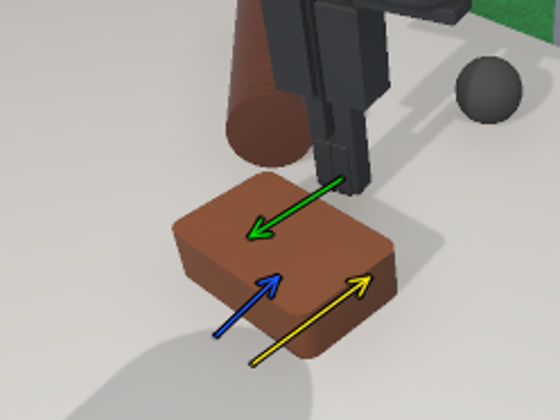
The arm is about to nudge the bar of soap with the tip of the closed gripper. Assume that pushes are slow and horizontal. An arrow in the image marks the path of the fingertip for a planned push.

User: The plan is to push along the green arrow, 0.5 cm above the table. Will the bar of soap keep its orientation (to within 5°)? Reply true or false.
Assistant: false
